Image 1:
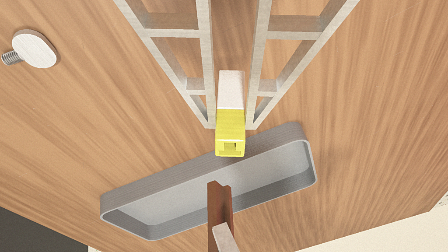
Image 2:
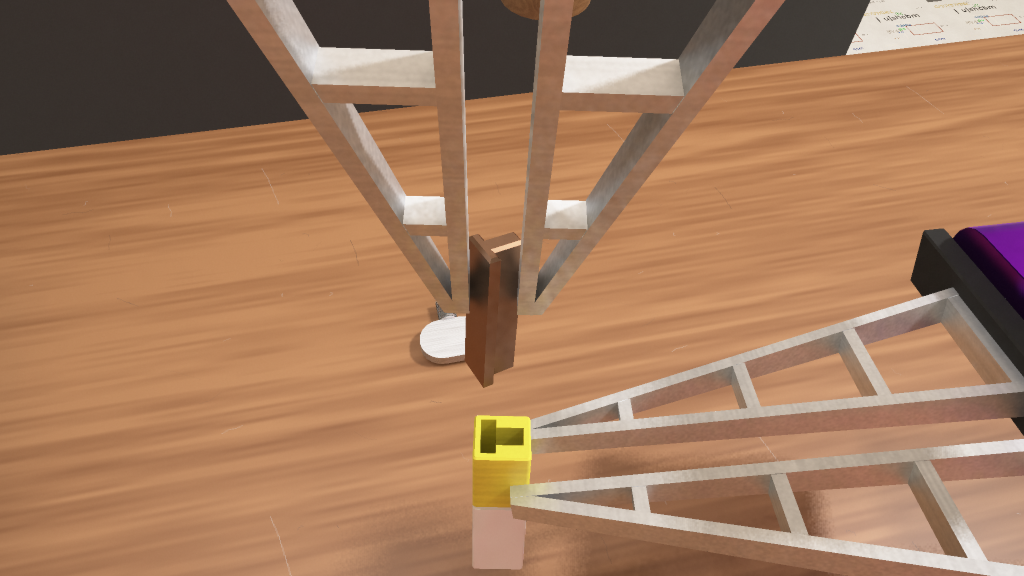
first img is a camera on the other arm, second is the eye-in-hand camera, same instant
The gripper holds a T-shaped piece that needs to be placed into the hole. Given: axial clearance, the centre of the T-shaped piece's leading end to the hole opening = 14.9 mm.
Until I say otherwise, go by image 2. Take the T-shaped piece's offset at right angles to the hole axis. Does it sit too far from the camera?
Yes.

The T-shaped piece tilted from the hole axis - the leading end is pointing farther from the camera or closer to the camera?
Farther

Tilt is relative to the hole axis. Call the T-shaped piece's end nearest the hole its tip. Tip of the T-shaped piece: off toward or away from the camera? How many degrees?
Away, 4°

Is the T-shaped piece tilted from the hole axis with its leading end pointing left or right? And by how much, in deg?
Left, 1°

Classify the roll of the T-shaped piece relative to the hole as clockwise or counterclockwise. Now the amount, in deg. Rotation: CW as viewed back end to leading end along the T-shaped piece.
Counterclockwise, 30°

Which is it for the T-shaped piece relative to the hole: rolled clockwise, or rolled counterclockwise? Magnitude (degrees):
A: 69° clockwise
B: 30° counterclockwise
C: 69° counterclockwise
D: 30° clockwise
B

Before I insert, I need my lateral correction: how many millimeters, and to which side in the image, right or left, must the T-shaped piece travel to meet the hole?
2.7 mm, right

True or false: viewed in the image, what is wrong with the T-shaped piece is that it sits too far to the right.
False
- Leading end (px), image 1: x=216, y=184
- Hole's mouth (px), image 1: x=229, y=149
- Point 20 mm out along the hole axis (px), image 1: x=228, y=194
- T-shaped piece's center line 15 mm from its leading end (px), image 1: x=218, y=222
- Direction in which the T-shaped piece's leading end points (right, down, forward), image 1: [-0.04, -0.77, 0.63]
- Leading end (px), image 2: x=491, y=369
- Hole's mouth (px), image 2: x=502, y=436
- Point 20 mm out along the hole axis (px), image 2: x=505, y=367
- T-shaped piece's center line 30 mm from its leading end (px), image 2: x=498, y=254
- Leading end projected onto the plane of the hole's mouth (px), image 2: x=490, y=419
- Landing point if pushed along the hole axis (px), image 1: x=218, y=152
